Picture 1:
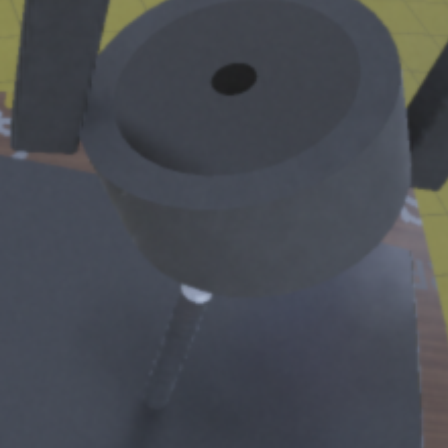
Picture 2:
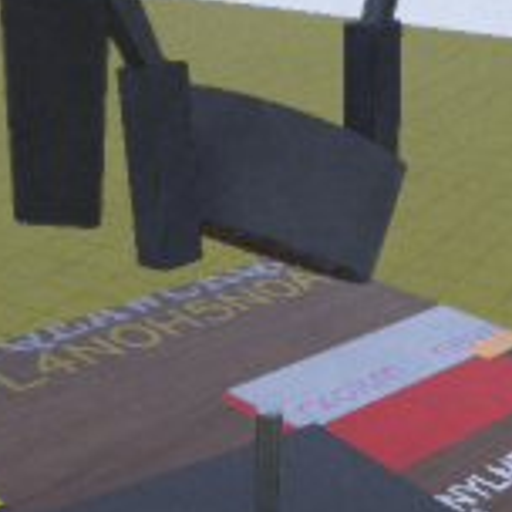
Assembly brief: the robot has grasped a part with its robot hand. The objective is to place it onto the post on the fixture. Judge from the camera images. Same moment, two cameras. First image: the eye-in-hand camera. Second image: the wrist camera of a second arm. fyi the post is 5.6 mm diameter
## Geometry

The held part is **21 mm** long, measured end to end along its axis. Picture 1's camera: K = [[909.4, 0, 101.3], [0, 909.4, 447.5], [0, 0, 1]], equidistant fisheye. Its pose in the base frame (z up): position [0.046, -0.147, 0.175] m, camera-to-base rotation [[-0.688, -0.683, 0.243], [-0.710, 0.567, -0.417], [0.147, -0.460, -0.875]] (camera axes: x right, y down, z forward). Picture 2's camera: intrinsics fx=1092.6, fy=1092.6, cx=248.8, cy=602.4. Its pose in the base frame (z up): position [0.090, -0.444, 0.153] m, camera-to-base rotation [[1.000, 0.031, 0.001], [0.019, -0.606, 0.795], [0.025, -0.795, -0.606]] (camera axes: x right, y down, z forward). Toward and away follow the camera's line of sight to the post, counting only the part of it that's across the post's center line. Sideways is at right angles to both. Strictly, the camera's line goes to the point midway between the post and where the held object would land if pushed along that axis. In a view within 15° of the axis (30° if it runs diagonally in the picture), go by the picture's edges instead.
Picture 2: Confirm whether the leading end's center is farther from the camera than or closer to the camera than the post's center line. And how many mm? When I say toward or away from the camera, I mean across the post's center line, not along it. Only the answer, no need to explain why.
0 mm
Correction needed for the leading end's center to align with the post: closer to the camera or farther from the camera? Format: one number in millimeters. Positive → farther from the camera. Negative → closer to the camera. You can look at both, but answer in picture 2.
0
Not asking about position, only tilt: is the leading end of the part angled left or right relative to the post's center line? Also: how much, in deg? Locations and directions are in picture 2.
16° left
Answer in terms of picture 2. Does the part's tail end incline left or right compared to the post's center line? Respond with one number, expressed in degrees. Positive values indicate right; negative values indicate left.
+16
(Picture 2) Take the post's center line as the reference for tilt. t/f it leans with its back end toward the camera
false
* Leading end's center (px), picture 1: [263, 176]
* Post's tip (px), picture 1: [197, 287]
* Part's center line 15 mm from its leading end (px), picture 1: [243, 109]
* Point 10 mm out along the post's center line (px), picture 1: [211, 251]
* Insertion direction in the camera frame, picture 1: [-0.15, 0.46, 0.88]
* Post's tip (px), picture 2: [269, 405]
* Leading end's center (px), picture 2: [256, 247]
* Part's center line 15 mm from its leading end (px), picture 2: [281, 165]
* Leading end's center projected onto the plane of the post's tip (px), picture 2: [251, 404]
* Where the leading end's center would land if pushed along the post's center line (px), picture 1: [212, 301]
